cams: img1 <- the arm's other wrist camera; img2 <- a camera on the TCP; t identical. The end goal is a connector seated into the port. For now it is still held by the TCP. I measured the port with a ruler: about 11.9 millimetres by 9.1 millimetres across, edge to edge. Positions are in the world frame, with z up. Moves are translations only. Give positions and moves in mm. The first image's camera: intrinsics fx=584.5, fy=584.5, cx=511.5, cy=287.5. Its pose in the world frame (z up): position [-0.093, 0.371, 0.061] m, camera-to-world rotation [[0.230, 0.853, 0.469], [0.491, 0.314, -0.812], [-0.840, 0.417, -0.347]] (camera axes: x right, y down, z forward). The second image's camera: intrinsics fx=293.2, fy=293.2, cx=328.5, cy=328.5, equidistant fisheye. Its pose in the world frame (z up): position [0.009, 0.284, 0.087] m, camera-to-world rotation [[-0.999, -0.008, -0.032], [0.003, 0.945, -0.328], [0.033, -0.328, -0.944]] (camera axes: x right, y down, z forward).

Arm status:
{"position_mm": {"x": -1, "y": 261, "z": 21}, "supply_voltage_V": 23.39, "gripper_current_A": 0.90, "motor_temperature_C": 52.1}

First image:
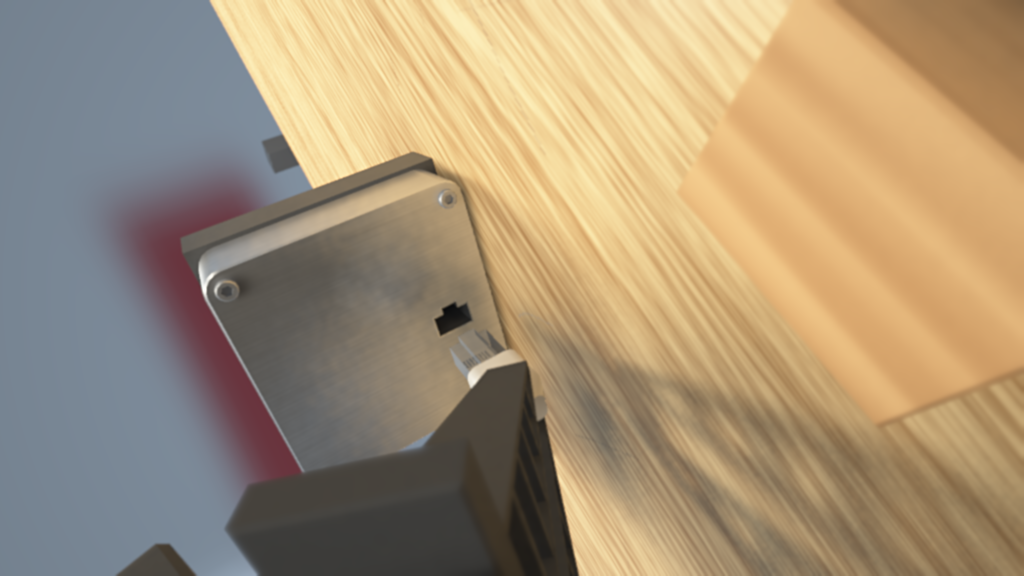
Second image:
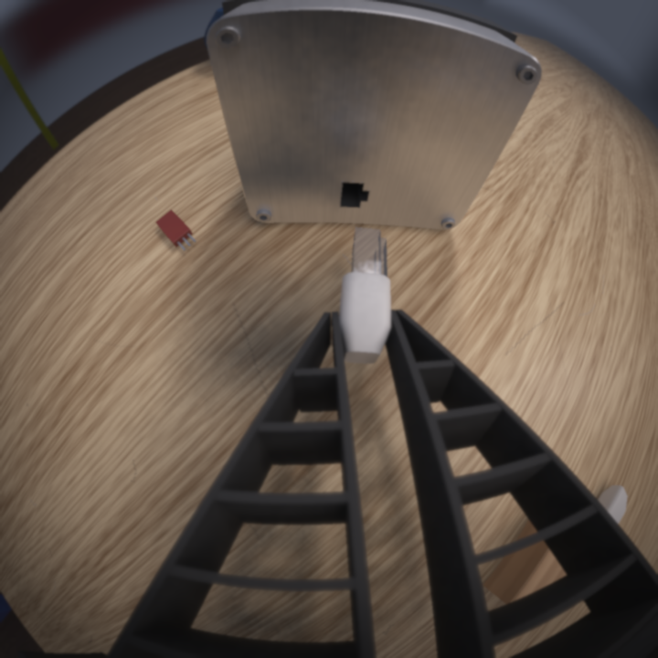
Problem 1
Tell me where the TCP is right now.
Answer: {"x": -1, "y": 261, "z": 21}
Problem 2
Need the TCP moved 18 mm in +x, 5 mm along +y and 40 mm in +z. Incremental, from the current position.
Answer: {"x": 18, "y": 5, "z": 40}
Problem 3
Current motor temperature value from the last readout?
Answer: 52.1 C
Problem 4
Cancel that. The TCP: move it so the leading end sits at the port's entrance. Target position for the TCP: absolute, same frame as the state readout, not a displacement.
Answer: {"x": 1, "y": 239, "z": 17}
